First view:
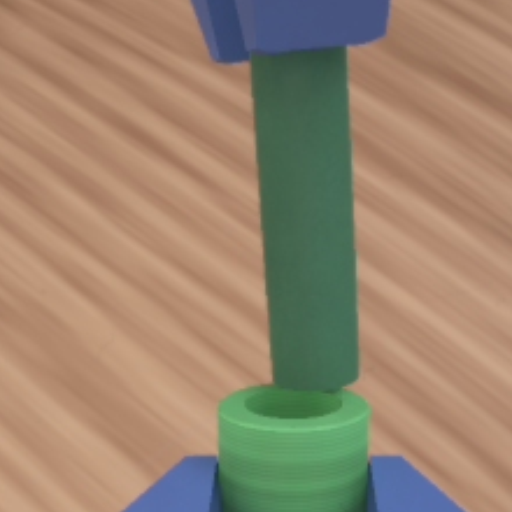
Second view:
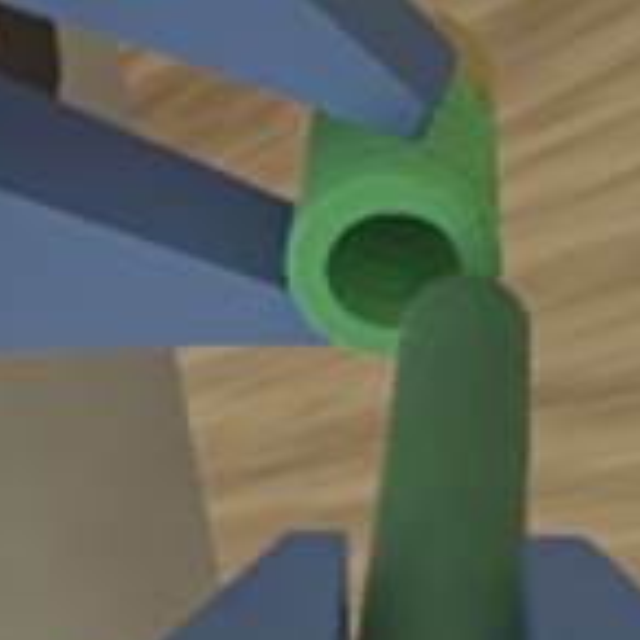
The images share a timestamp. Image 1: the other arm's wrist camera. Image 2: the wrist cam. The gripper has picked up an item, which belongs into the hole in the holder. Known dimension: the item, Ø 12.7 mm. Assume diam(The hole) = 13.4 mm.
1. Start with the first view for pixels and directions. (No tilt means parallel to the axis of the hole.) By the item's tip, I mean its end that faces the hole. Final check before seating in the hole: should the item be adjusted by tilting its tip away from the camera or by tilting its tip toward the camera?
It should be adjusted by tilting its tip 4° toward the camera.
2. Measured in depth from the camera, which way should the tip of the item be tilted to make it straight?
Toward the camera
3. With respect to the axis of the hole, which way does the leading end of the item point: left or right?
Right
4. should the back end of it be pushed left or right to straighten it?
right
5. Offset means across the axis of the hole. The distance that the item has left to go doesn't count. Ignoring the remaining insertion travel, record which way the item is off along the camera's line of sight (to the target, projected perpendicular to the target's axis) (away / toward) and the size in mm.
Away, 9 mm
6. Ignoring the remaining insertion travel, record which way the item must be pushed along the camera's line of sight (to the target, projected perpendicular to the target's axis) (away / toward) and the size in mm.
Toward, 9 mm
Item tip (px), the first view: (315, 375)
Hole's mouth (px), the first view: (293, 403)
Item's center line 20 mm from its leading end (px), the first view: (308, 239)
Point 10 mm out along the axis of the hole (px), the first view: (293, 331)
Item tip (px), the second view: (466, 331)
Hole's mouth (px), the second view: (394, 271)
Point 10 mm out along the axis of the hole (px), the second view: (390, 328)
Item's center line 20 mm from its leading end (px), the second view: (457, 441)
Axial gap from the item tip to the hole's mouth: 1 mm
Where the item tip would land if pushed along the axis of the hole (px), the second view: (466, 323)
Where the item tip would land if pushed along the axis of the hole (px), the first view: (315, 384)
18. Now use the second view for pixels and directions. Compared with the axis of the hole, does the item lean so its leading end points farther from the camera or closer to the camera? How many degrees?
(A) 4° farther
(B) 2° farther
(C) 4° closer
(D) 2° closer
A
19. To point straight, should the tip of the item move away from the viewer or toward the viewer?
toward
